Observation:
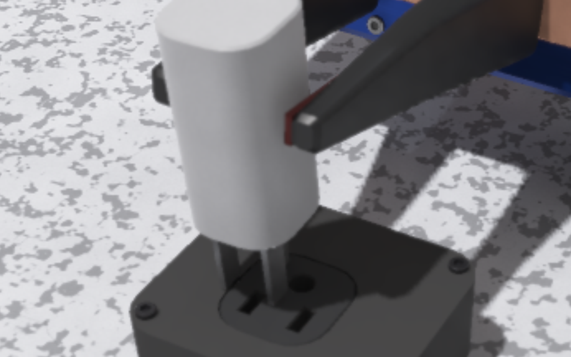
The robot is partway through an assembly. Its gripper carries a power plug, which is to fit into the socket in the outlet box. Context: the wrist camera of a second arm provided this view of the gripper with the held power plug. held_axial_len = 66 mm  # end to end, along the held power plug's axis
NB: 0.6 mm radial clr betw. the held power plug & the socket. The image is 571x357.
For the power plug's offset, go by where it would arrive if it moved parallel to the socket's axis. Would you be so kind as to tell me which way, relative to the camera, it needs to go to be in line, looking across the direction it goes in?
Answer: Toward the camera

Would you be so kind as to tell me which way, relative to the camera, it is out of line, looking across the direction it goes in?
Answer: Away from the camera

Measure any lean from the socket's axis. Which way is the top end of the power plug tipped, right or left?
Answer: It's tipped left.

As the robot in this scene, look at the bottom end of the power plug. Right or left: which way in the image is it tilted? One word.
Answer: right

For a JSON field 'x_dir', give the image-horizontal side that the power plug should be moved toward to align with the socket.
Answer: right

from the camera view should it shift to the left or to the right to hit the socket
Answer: to the right
